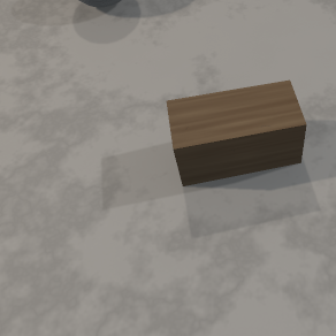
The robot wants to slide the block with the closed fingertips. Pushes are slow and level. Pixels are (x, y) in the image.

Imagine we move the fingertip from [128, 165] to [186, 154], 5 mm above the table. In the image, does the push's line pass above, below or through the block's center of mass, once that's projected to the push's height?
Through it

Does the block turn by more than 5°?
No
